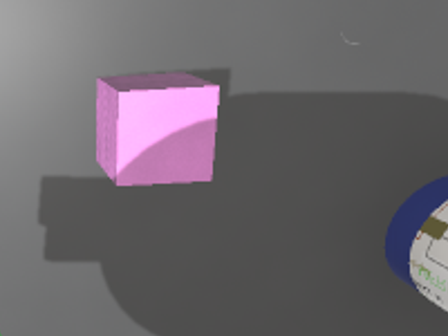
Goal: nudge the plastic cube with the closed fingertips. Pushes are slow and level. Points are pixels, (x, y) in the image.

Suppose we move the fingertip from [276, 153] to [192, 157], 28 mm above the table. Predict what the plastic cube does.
It slides, and turns clockwise by about 5° (seen from above).
